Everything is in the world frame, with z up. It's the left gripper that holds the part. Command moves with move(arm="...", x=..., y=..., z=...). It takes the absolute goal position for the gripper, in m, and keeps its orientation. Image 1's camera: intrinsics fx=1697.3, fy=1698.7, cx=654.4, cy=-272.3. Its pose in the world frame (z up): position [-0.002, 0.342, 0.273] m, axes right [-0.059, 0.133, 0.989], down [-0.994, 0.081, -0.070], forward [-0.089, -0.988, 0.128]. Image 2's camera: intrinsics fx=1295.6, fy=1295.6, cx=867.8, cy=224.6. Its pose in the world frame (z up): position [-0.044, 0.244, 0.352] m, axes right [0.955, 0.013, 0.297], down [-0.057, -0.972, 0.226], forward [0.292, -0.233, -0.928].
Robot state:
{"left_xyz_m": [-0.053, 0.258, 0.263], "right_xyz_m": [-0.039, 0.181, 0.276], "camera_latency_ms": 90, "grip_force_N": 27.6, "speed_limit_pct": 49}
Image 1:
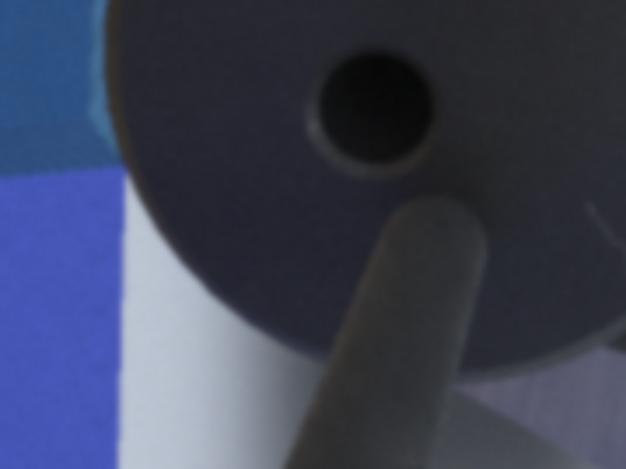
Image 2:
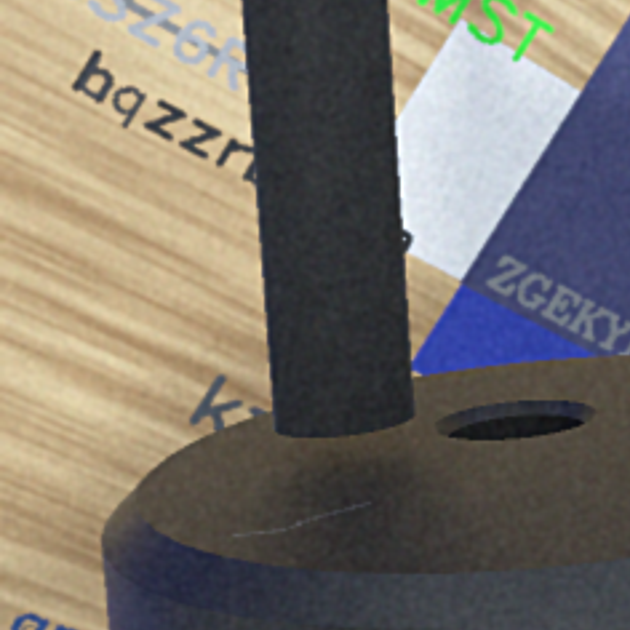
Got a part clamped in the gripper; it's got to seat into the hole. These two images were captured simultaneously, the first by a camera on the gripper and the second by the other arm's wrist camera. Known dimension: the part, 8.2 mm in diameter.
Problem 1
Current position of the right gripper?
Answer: [-0.039, 0.181, 0.276]
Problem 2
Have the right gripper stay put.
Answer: move(arm="right", x=-0.039, y=0.181, z=0.276)
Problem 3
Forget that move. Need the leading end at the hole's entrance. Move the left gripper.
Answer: move(arm="left", x=-0.043, y=0.255, z=0.259)
